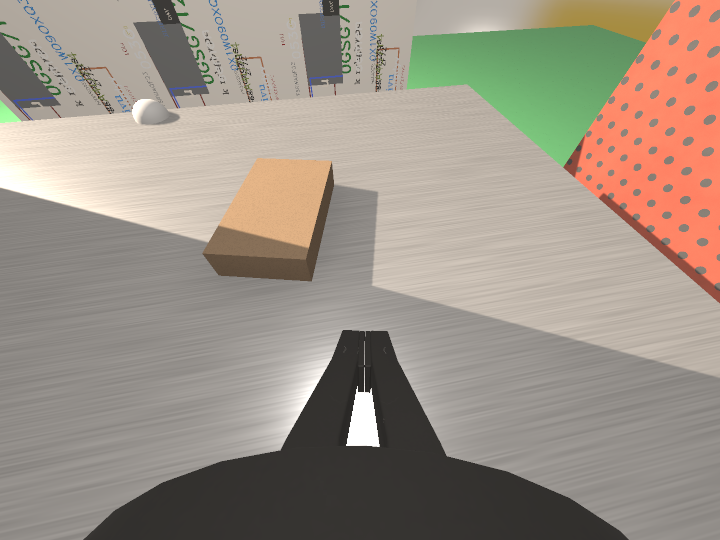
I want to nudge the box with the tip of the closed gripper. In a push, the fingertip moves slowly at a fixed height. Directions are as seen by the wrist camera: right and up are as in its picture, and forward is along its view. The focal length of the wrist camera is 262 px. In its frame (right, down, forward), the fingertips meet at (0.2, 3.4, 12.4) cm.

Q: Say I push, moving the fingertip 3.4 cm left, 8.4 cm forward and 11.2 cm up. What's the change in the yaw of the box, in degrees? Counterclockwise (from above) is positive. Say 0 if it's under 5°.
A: 10

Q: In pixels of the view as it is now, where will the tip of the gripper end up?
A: (320, 172)

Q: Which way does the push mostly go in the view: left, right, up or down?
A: up

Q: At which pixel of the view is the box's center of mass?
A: (281, 212)

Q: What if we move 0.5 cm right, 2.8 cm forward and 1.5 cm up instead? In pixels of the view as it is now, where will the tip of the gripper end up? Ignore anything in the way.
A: (372, 302)

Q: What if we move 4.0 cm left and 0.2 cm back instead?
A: (279, 343)

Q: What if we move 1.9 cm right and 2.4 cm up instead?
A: (405, 290)

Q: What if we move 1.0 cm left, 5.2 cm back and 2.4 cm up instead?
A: (332, 308)

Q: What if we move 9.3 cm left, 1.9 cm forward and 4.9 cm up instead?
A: (193, 243)

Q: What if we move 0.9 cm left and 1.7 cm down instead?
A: (345, 376)
